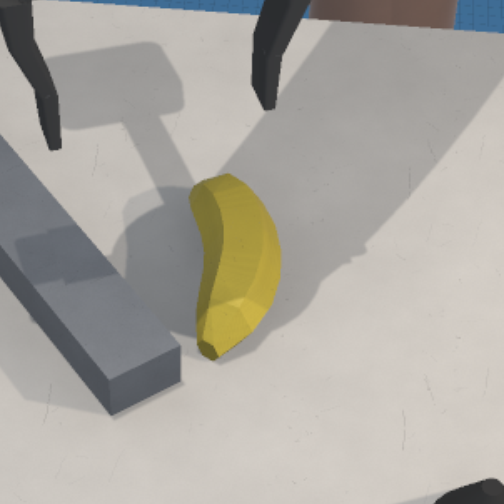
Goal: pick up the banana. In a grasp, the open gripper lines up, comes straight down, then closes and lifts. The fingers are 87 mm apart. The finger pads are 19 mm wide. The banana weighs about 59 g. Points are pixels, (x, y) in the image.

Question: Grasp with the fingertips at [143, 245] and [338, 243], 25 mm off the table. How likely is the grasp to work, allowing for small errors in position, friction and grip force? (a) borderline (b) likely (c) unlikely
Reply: a
